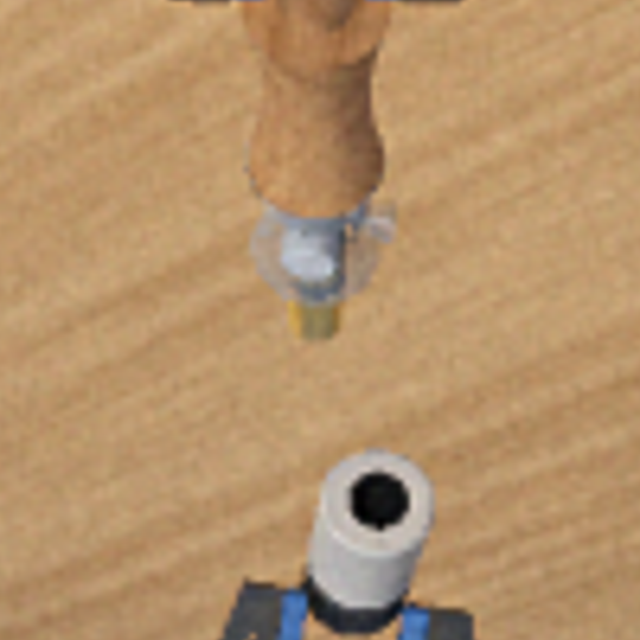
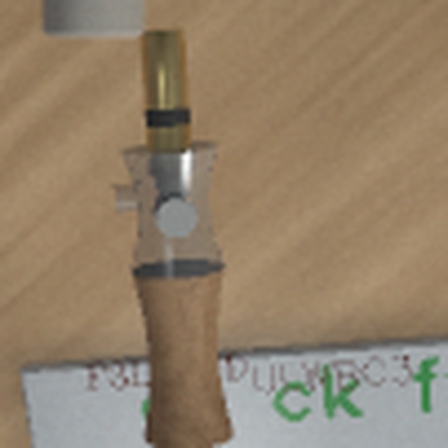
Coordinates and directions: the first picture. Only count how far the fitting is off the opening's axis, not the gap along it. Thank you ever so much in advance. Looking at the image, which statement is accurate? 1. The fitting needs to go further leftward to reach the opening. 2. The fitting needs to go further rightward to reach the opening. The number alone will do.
2
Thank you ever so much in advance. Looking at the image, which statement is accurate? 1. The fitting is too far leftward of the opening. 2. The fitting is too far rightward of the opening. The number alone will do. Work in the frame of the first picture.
1
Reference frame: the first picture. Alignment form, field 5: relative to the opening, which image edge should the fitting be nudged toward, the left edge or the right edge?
Right edge
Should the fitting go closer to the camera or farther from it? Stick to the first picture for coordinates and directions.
Closer
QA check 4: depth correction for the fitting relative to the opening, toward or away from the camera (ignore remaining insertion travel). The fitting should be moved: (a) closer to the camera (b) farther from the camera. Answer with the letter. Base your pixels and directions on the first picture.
a
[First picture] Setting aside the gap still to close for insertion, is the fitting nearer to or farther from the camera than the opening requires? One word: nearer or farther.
farther
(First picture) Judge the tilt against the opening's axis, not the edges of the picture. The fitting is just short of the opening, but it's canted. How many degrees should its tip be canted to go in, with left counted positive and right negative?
+4°
